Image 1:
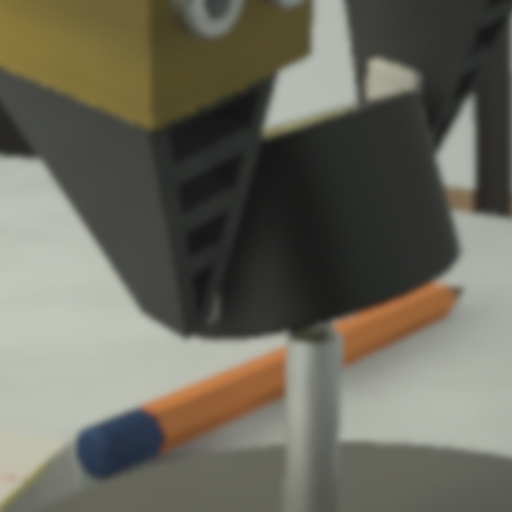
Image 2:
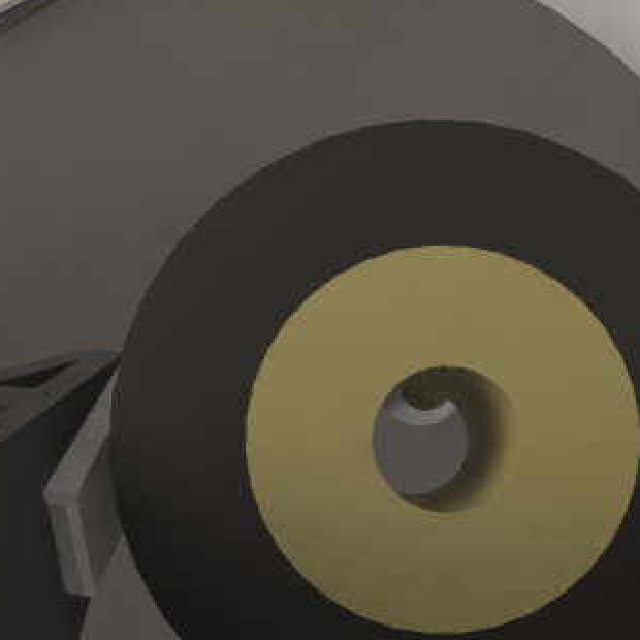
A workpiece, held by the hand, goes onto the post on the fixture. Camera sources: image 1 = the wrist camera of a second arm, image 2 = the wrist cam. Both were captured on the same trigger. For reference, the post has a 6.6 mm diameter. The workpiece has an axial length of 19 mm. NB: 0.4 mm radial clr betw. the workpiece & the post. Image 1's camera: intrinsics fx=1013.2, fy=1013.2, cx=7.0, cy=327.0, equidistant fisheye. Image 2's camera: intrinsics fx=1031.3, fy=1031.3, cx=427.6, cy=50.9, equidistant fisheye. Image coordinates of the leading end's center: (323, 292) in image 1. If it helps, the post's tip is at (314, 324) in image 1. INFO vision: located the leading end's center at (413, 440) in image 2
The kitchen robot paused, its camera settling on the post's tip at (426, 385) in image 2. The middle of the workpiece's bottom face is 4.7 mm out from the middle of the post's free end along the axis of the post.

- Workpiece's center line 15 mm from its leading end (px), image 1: (285, 164)
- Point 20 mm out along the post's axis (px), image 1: (312, 153)
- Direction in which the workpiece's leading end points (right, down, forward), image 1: [0.32, 0.94, 0.13]
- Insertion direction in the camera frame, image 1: [0.08, 0.96, 0.27]
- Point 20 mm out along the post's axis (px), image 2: (516, 449)
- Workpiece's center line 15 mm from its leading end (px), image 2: (438, 439)
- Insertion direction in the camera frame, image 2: [-0.24, 0.14, 0.96]
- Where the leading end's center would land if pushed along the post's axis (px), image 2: (398, 425)
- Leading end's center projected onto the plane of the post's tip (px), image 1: (322, 332)

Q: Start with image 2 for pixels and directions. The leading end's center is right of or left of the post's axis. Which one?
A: Left

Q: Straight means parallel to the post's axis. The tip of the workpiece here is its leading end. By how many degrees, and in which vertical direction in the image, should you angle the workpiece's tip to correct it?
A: 14° up

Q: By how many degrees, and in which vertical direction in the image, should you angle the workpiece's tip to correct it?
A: 14° up

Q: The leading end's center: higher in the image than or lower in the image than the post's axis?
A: Lower

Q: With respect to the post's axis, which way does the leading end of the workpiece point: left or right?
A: Right

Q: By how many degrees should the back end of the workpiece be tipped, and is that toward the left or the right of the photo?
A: 8°, toward the right.
